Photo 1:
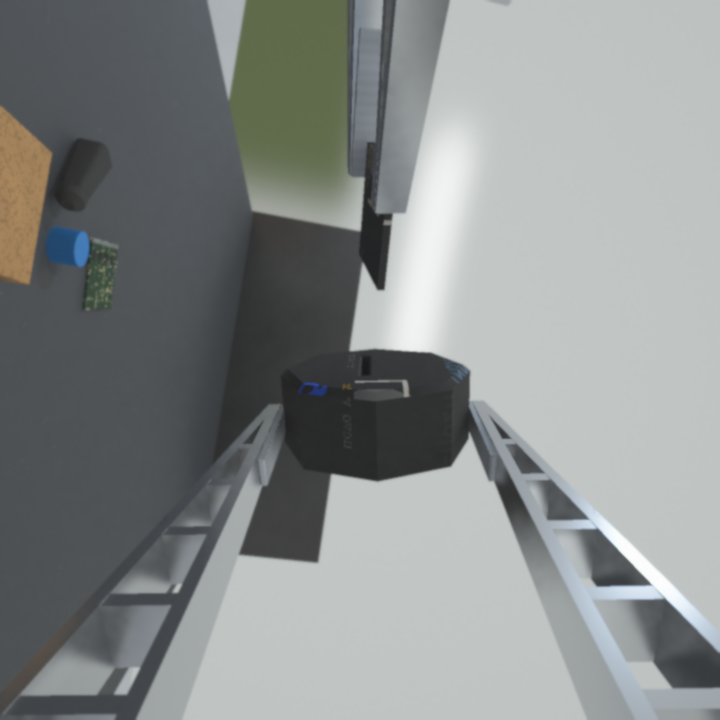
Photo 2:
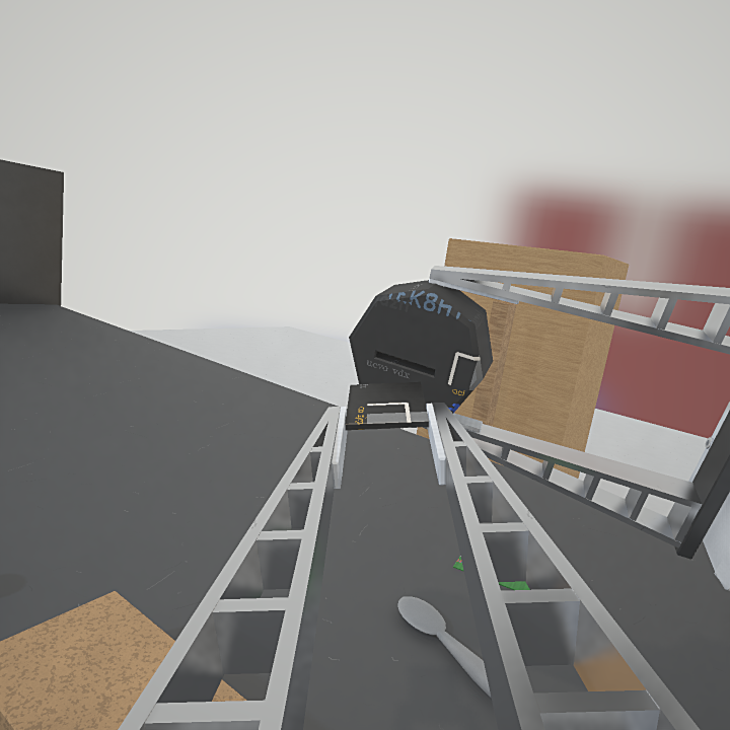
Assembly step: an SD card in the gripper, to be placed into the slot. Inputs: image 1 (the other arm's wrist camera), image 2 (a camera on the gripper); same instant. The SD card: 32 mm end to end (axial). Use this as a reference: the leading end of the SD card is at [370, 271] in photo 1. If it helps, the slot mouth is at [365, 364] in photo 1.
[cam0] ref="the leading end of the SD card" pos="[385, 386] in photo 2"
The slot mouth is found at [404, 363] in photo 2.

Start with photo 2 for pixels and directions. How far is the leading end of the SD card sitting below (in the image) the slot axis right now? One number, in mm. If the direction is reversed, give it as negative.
-1.9
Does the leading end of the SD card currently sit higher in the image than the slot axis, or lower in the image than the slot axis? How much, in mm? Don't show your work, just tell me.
higher, 1.9 mm
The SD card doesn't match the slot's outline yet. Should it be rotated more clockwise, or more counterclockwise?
It should be rotated more clockwise.
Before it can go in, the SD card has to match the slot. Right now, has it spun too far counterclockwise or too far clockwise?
counterclockwise
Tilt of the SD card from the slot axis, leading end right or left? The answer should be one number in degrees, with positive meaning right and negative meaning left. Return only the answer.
-21
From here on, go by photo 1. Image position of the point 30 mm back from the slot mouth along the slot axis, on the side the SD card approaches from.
[362, 262]
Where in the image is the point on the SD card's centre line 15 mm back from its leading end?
[375, 219]
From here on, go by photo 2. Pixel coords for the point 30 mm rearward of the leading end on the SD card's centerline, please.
[386, 422]
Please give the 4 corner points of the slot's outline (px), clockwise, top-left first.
[376, 351], [434, 370], [433, 376], [375, 357]
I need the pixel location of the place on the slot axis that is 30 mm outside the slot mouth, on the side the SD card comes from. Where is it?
[376, 392]
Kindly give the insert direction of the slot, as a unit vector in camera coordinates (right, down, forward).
[0.37, -0.34, 0.86]
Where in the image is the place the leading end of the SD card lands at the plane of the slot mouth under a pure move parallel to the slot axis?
[410, 360]
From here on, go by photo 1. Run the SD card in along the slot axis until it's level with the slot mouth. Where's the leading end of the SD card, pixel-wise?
[372, 366]
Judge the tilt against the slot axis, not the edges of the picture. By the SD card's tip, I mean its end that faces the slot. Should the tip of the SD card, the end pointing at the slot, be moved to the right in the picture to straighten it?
Yes
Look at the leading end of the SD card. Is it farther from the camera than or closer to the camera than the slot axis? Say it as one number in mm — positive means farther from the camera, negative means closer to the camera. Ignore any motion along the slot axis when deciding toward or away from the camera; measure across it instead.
-2.0
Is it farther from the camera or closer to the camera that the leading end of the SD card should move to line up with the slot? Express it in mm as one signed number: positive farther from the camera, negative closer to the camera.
2.0
